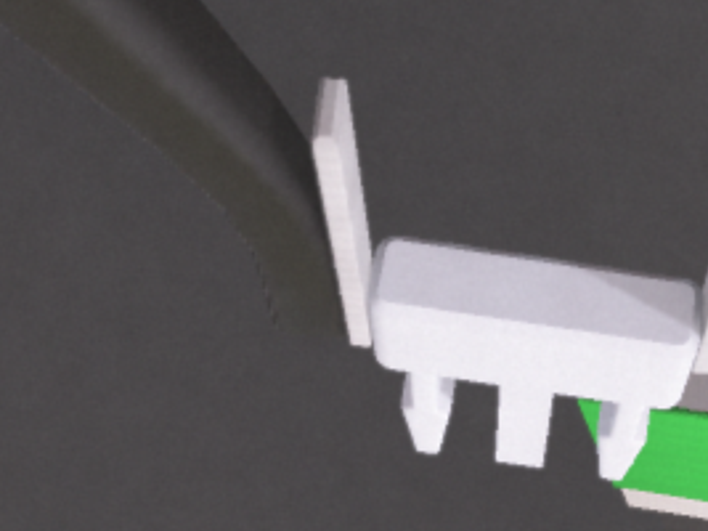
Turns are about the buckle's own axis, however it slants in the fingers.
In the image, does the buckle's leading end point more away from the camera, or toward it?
Away
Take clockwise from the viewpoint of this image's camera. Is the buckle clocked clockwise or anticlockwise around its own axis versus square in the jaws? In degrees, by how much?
Clockwise, 4 degrees
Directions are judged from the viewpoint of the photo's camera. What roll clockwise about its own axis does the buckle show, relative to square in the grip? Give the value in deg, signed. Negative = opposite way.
4
